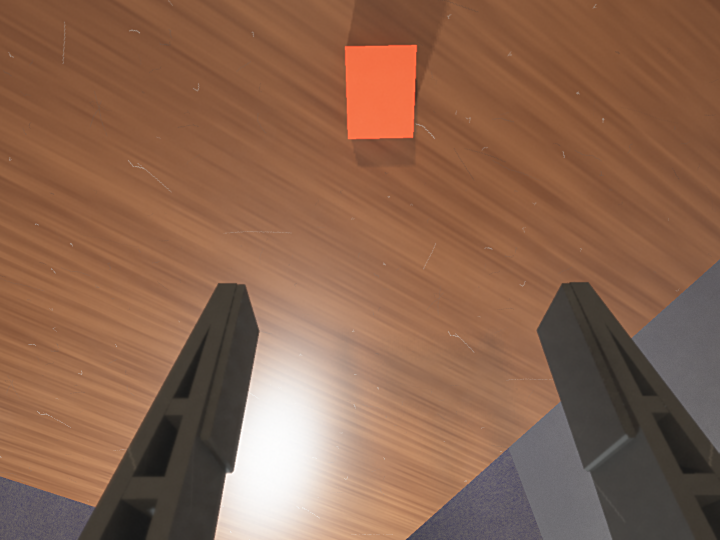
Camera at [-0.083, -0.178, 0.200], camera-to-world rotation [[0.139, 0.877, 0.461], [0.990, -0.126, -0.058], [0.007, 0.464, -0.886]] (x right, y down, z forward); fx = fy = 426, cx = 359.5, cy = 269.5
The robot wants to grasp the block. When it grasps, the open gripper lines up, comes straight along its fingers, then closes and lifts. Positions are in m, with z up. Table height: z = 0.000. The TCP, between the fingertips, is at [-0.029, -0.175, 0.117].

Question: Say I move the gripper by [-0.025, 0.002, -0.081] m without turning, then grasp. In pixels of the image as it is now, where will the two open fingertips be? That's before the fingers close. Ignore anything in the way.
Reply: [287, 132] and [470, 132]

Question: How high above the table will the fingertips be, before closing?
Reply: 0.036 m

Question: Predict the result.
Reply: The fingers miss it, and close on air.

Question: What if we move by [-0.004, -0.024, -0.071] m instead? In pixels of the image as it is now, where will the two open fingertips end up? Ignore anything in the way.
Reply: [229, 205] and [409, 204]

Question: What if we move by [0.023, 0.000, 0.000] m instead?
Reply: [276, 382] and [541, 381]
